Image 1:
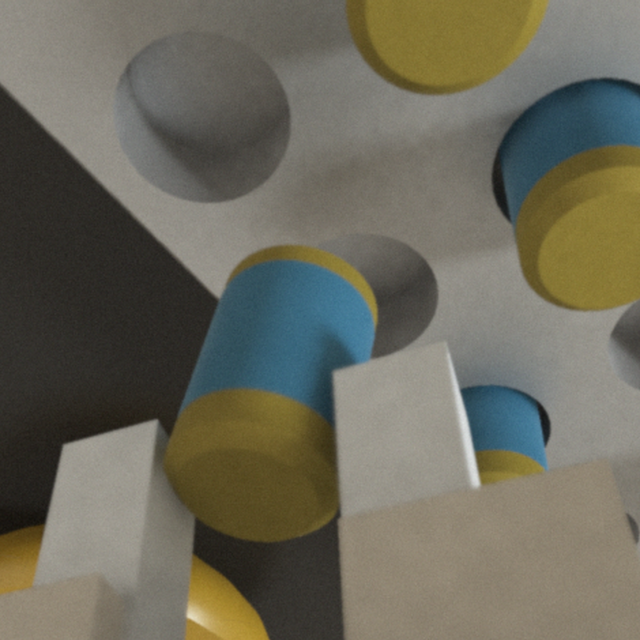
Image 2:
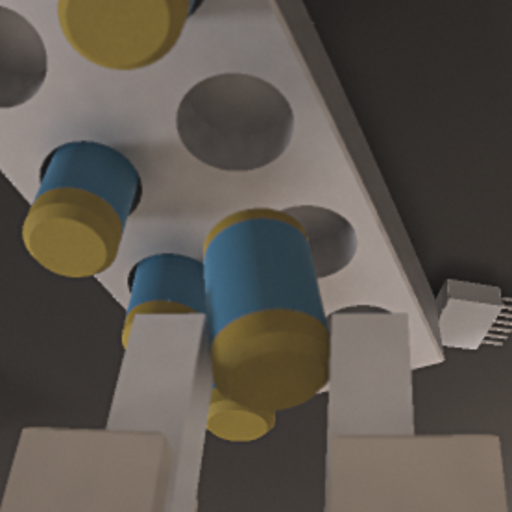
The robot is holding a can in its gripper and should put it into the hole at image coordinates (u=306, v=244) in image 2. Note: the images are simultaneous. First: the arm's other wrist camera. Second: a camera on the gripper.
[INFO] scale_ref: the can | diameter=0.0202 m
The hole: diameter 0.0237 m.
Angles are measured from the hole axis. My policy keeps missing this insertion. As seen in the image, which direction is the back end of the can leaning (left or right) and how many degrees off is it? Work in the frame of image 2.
Right, 9 degrees

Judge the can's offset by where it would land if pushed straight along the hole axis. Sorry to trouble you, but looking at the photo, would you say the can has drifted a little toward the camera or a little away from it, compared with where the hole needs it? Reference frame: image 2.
toward

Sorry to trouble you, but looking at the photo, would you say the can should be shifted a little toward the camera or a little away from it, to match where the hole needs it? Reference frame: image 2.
away

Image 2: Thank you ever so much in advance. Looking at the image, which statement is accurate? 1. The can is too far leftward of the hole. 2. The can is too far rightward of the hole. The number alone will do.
1

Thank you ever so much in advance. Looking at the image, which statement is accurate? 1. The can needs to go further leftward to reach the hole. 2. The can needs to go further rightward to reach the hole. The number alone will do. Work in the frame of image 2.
2

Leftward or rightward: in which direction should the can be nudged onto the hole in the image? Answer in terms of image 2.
Rightward
